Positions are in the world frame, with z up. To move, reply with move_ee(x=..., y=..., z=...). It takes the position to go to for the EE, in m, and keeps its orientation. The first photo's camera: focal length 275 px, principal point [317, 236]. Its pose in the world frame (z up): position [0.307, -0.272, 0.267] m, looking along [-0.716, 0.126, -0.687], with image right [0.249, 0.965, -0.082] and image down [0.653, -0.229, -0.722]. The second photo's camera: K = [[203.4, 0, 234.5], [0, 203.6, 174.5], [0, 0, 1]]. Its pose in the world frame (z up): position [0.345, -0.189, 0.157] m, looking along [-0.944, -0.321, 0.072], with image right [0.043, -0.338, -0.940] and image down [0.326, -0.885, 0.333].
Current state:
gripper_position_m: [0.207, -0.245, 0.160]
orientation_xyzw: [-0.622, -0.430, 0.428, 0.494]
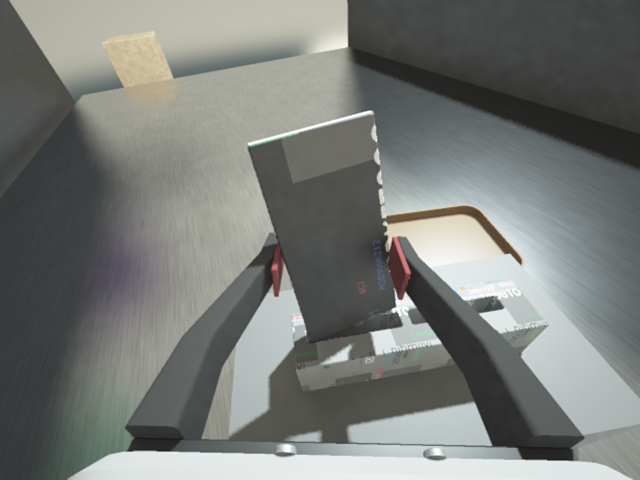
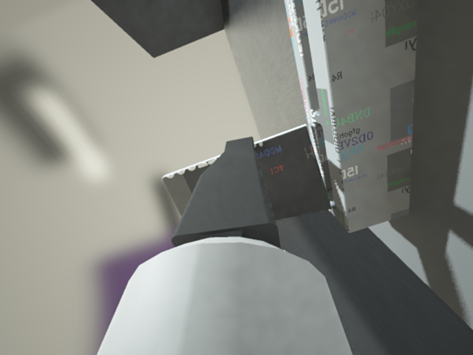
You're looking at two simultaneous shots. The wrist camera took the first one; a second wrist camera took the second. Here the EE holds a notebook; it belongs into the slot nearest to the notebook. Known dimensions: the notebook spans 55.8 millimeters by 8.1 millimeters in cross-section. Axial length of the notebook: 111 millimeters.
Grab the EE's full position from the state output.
[0.207, -0.245, 0.160]

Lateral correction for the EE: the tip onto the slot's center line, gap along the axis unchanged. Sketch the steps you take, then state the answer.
Now at [0.207, -0.245, 0.160]
Move by [0.003, 0.000, 0.000]
x: 0.207 + 0.003 = 0.210
y: -0.245 + 0.000 = -0.245
z: 0.160 + 0.000 = 0.160
Answer: move_ee(x=0.210, y=-0.245, z=0.160)

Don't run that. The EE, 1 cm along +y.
move_ee(x=0.207, y=-0.235, z=0.160)
